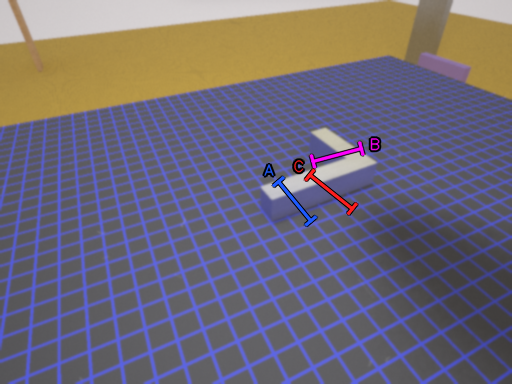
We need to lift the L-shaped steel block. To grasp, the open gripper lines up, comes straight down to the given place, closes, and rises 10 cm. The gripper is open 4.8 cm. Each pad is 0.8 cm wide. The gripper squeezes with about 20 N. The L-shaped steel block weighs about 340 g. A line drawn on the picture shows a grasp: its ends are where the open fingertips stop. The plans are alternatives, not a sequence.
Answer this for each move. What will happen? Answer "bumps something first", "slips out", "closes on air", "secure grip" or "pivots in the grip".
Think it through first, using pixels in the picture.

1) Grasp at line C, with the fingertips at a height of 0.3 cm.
Open fingertips: (309, 175) and (352, 208)
Way in: clear.
The fingers overlap it by 1.6 cm from their tips.
Width at the pads: 1.5 cm
Once gripped, the pads press on it head-on.
Weight: about 340 g
Center of mass: (325, 172), 1.1 cm horizontally from the middle of where it's gripped
The pads can hold that.
Answer: secure grip

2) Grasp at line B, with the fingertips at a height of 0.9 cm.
Open fingertips: (313, 161) and (361, 148)
Way in: clear.
The fingers overlap it by 1.0 cm from their tips.
Width at the pads: 1.6 cm
Once gripped, the pads press on it head-on.
Weight: about 340 g
Center of mass: (325, 172), 3.0 cm horizontally from the middle of where it's gripped
The pads can hold that.
Answer: secure grip
